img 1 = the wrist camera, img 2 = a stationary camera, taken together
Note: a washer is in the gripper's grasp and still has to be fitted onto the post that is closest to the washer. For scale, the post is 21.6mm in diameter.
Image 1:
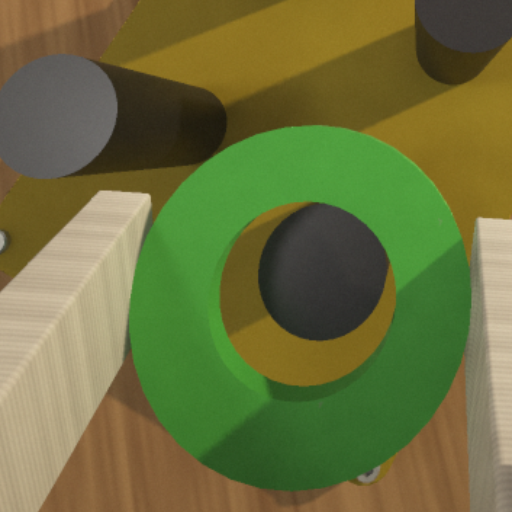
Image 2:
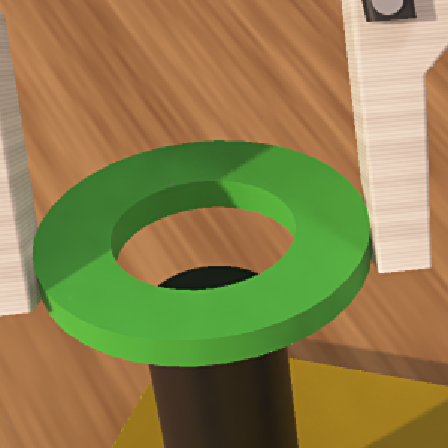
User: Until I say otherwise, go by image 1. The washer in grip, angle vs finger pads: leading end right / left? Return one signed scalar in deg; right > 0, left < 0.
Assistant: 0
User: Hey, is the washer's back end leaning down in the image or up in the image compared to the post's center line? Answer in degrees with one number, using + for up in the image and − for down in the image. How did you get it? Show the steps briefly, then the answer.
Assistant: Leading end at (309, 289)
10 mm back along its center line: (295, 310)
If it were straight, that would be at (295, 306)
The difference has a component of 3.6 px down in the image
At about 8.0 px/mm, that's 3.6 / 8.0 = 0.4 mm
Its back end leans asin(0.4 / 10) = 2° that way, so its leading end points up in the image
Answer: -2
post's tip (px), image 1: (322, 270)
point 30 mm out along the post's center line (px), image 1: (283, 322)
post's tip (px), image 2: (211, 310)
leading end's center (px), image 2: (207, 259)
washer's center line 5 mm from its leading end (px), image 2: (203, 233)
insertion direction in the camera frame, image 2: [-0.04, 0.72, 0.69]
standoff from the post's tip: 9.5 mm
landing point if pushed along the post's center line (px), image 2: (214, 307)
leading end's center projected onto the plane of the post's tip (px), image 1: (319, 275)
